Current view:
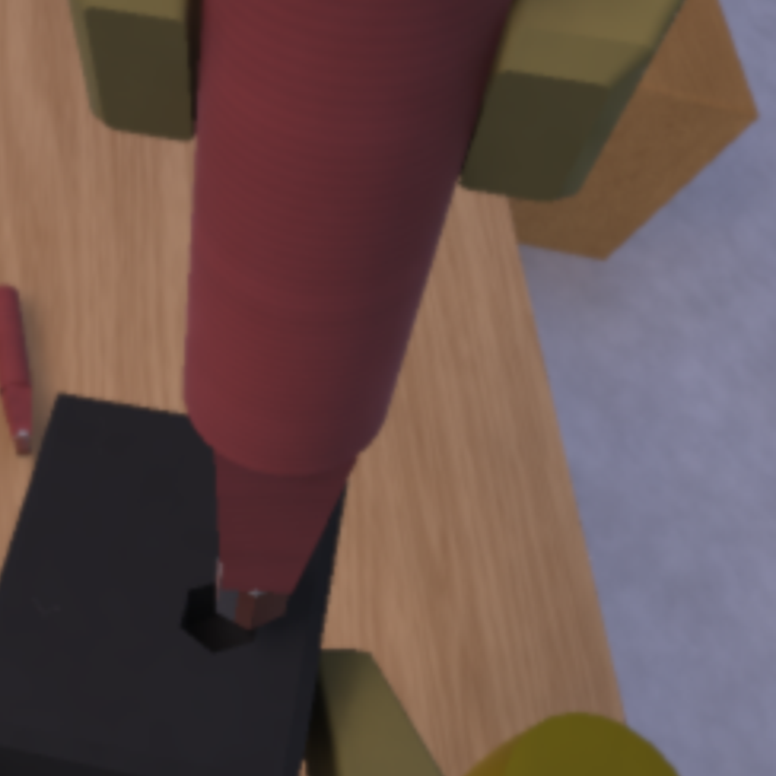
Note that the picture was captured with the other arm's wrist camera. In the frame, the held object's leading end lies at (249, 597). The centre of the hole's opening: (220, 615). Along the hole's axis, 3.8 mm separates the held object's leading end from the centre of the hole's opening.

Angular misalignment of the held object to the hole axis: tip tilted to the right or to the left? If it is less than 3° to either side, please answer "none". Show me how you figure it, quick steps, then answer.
Tip at (249, 597)
30 mm back along its center line: (299, 306)
If it were straight, that would be at (299, 306)
The difference has a component of 0.0 px to the right
At about 20.59 px/mm, that's 0.0 / 20.59 = 0.0 mm
Its back end leans asin(0.0 / 30) = 0° that way
Answer: none

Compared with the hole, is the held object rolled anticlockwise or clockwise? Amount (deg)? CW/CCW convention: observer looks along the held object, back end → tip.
Anticlockwise, 10°
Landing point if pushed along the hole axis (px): (245, 622)
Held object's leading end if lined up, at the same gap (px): (224, 590)
